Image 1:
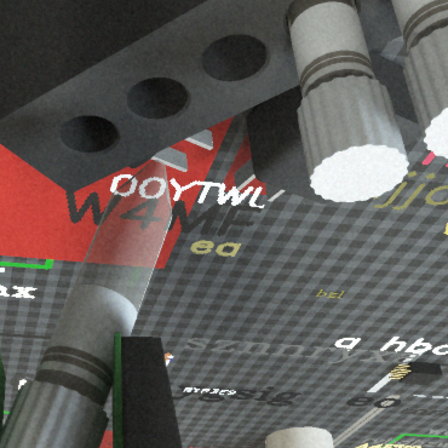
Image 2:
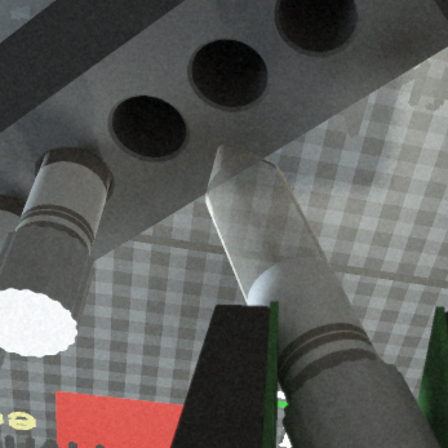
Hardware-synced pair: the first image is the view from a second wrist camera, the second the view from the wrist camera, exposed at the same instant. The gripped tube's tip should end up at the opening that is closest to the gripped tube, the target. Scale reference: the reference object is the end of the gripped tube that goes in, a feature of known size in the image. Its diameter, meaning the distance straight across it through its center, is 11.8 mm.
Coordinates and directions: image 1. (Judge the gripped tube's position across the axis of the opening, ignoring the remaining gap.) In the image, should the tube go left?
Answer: No
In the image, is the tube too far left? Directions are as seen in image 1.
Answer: Yes
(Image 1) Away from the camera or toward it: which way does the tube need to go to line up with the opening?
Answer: away
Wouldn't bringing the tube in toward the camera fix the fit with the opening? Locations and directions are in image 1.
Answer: No
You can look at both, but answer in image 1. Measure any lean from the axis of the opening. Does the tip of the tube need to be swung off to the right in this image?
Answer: No.
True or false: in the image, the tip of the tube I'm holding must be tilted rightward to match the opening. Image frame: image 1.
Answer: False
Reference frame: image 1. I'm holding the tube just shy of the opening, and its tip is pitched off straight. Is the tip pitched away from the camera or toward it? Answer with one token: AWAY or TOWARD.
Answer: AWAY
